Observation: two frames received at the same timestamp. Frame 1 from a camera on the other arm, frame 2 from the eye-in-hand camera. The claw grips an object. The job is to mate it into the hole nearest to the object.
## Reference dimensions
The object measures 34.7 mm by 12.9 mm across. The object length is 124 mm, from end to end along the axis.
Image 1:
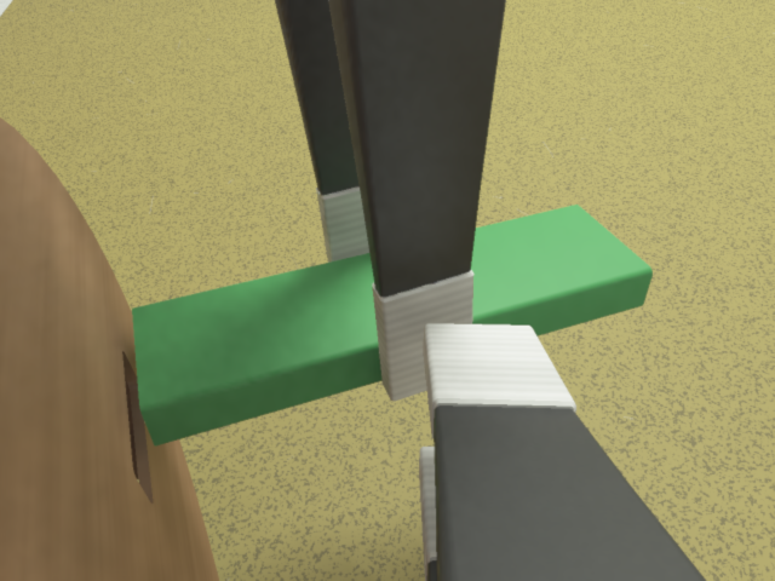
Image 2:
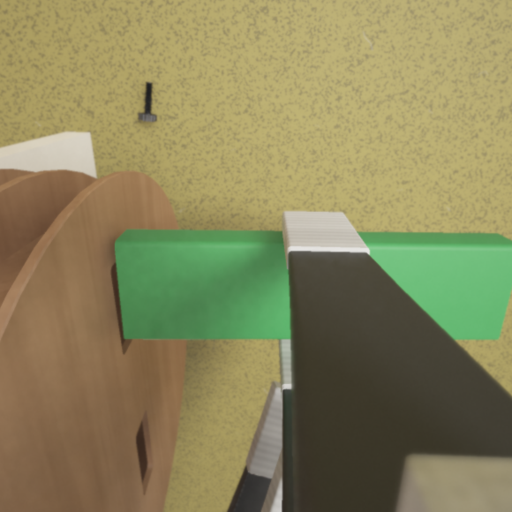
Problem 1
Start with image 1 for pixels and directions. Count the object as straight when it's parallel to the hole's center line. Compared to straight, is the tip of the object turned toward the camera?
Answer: Yes
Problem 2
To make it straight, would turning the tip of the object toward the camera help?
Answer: No
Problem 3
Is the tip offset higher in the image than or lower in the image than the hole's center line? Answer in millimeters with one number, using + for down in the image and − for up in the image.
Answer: -10.2
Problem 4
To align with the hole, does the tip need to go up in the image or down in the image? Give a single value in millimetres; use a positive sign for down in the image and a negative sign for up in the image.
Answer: +10.2
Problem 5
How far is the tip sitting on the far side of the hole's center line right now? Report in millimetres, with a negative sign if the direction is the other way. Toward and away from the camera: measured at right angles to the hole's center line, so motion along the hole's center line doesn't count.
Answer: +4.1
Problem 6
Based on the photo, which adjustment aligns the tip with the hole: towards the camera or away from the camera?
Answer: towards
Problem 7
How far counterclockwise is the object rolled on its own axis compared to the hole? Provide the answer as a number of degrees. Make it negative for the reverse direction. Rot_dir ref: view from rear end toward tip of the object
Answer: -3.2
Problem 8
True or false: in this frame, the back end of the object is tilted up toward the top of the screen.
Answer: False
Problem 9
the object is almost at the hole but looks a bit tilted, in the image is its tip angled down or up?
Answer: its tip is angled up.
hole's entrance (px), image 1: [137, 423]
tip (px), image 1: [143, 373]
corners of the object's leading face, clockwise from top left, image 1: [131, 305], [145, 343], [155, 450], [139, 410]
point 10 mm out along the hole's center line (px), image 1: [182, 408]
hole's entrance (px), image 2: [124, 303]
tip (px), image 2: [126, 283]
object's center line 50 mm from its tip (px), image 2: [278, 284]
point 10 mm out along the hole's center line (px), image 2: [153, 304]
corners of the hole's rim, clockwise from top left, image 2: [125, 249], [136, 331], [123, 357], [110, 268]
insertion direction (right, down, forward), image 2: [-1.00, -0.02, 0.02]
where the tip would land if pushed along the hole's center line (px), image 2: [116, 283]
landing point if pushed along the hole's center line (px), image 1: [128, 377]
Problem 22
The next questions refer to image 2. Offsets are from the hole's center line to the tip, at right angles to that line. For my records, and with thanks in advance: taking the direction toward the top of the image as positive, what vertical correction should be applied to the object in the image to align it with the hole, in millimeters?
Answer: -6.4 mm
